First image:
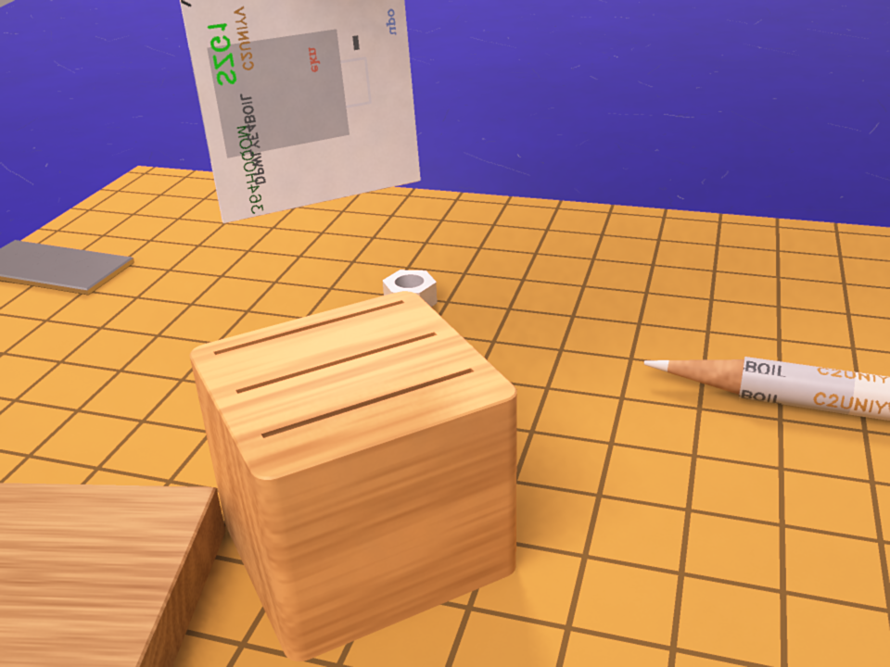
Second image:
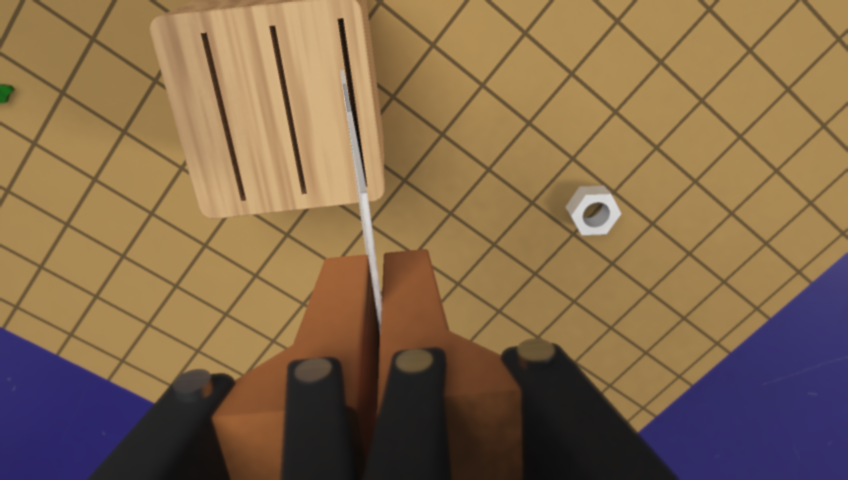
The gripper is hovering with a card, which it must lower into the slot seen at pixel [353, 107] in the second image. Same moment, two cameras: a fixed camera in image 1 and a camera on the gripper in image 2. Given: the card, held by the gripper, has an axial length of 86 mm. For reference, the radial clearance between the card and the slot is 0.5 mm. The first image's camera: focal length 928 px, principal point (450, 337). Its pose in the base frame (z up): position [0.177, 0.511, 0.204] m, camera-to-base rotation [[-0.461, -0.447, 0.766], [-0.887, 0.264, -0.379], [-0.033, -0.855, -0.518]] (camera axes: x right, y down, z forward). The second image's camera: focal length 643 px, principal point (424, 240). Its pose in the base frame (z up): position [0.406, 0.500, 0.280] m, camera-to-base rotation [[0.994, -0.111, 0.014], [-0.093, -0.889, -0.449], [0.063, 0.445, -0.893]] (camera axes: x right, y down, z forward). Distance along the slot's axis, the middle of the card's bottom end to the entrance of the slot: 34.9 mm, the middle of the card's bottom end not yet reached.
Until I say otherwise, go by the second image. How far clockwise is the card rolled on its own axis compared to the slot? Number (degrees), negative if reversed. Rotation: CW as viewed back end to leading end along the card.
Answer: 0
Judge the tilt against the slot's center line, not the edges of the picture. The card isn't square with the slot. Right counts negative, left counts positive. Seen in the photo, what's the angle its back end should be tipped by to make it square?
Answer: 5°
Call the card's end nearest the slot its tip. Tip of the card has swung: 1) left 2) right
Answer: 1
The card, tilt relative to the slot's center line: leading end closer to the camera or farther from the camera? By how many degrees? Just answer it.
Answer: 1° farther
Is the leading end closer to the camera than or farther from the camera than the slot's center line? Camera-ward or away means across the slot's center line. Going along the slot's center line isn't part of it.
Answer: Farther
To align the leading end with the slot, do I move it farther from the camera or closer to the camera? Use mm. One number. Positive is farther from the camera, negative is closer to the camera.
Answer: -7.4
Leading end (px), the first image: (325, 201)
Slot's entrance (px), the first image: (312, 326)
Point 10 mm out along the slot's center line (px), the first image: (308, 294)
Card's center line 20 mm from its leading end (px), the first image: (314, 124)
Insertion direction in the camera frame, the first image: [0.03, 0.85, 0.52]
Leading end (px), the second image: (355, 168)
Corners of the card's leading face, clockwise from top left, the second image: (340, 75), (344, 75), (368, 249), (365, 250)
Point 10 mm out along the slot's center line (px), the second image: (352, 116)
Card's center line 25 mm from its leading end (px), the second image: (361, 203)
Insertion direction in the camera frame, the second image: [-0.06, -0.45, 0.89]
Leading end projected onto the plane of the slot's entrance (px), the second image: (359, 131)
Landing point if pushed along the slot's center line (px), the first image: (338, 317)
